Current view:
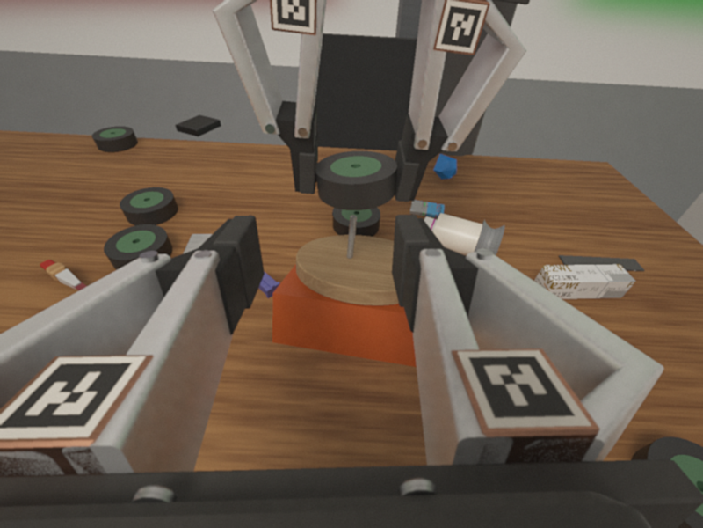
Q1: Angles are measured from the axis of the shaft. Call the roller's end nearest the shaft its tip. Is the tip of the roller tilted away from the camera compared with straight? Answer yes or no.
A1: yes
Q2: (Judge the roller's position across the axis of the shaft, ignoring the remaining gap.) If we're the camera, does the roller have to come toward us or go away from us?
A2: away from us
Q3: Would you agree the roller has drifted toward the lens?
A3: Yes
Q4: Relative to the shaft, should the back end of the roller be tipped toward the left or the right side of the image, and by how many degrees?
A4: Toward the right side, 7 degrees
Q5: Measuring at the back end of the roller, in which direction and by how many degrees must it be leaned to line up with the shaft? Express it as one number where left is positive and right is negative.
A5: -7°
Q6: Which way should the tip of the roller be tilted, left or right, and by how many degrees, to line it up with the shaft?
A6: Left, 7 degrees
